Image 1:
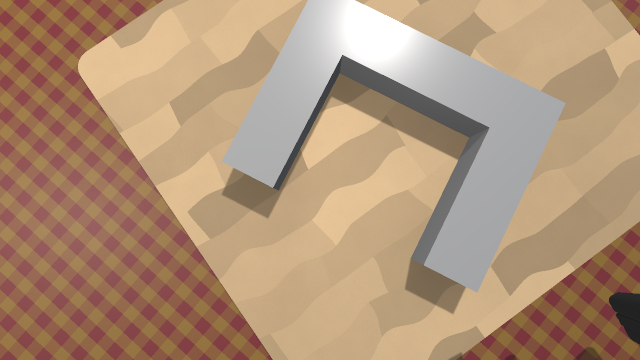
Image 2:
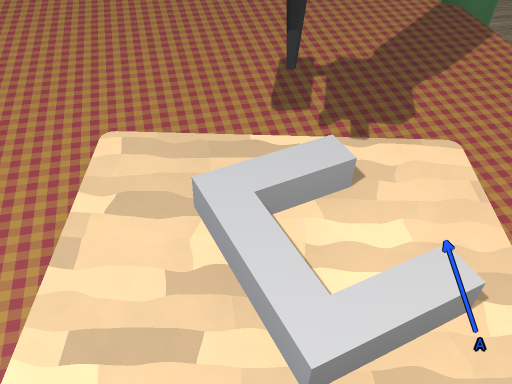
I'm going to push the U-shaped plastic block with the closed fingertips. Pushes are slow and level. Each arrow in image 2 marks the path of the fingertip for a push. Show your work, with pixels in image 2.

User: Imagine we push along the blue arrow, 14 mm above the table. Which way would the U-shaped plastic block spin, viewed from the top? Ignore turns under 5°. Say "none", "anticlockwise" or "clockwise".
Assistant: Center of mass: [306, 245]
Path: [475, 331] to [446, 241]
Looking along the push, its line passes 85 mm right of the center of mass.
Pushing on the right turns it counterclockwise.
Answer: anticlockwise
